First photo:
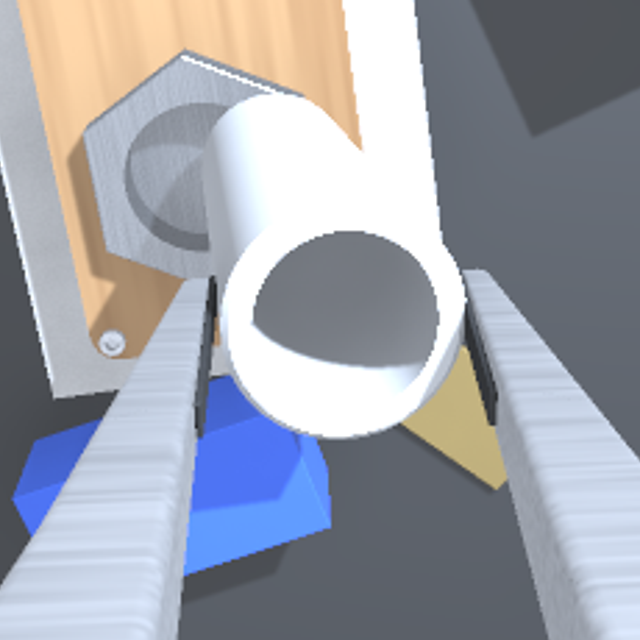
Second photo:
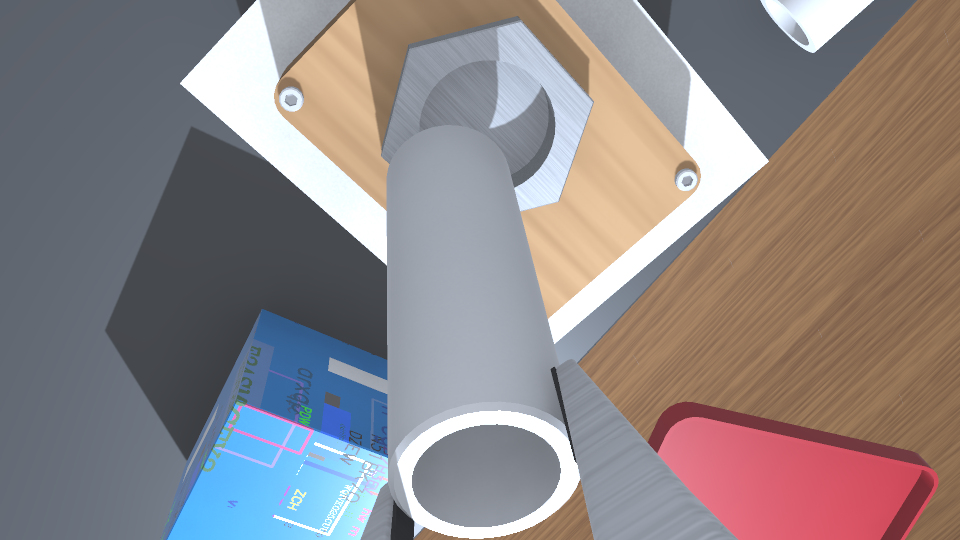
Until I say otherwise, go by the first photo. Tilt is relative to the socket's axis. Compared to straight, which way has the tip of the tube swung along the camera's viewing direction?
Away from the camera
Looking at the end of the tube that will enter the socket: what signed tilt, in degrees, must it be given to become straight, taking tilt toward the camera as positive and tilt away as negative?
9°
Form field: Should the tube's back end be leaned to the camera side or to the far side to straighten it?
The back end should be leaned 9° to the far side.
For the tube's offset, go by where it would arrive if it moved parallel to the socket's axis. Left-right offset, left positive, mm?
-16.1 mm
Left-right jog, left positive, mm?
16.1 mm
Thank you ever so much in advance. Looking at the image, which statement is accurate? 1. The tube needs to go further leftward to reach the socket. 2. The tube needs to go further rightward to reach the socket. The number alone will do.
1
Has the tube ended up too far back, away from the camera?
No
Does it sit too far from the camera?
No.
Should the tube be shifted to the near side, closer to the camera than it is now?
No
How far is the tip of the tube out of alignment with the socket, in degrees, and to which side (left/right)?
5 degrees, left
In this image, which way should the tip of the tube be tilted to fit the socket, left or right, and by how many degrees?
Right, 5 degrees
